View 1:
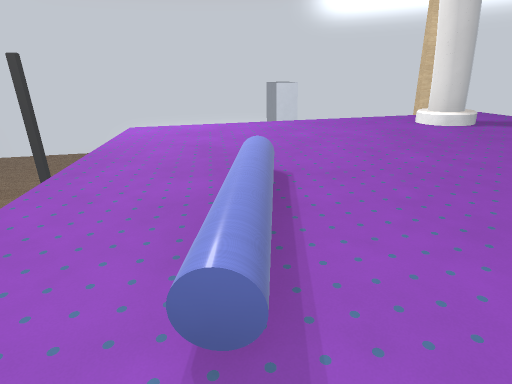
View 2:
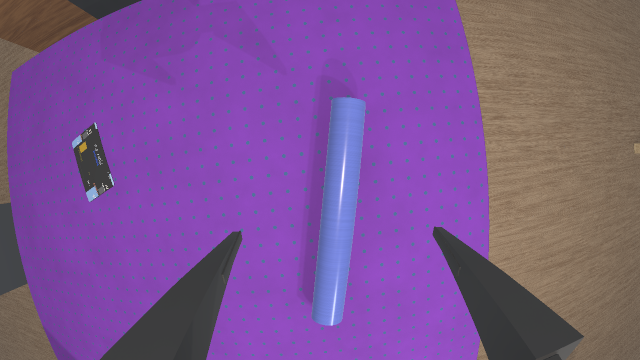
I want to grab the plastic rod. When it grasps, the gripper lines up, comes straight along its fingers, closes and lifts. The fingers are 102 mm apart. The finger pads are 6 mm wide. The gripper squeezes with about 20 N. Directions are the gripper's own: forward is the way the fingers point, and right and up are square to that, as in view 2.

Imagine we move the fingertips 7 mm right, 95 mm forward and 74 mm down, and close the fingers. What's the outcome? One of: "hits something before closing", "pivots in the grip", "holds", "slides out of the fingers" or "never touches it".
holds
